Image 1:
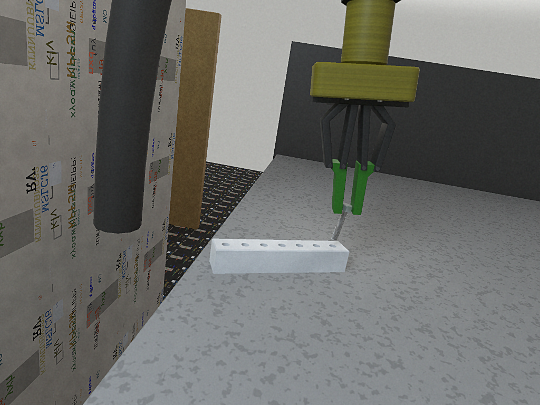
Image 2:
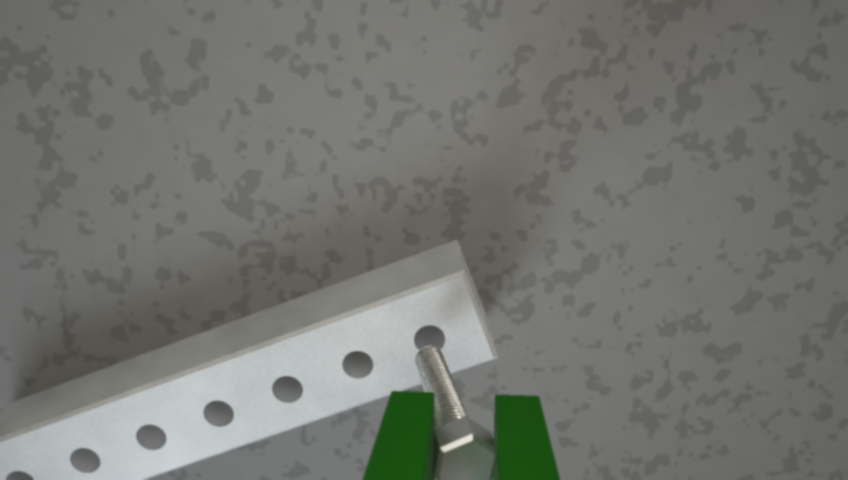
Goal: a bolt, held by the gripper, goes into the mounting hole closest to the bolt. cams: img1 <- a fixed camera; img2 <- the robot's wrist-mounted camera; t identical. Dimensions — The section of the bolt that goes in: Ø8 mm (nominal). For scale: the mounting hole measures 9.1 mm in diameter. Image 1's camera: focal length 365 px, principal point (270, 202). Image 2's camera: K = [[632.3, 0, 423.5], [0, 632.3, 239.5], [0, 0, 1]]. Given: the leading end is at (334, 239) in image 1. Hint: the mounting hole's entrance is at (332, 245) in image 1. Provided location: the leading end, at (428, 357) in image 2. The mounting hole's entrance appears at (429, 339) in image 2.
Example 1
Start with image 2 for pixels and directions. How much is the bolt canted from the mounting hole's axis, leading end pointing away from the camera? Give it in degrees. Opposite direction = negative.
-1

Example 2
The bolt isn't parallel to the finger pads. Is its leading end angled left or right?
left

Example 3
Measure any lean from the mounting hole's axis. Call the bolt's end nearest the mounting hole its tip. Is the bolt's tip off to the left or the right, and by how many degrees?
The left, 8°

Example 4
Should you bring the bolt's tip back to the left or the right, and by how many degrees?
The right, 8°

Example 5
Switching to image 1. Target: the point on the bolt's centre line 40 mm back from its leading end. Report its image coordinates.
(345, 209)

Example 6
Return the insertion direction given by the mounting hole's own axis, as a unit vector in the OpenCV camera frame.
[-0.16, 0.94, 0.30]

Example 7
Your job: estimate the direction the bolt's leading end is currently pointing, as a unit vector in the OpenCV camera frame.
[-0.29, 0.91, 0.29]

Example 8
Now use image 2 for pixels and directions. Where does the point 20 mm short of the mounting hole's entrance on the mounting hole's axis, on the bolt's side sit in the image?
(431, 374)

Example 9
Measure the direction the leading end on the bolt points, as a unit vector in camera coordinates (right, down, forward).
[-0.16, -0.30, 0.94]

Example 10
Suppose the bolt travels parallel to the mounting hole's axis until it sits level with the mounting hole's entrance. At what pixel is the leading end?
(427, 342)

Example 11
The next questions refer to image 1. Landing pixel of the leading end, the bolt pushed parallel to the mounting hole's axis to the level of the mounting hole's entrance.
(332, 246)
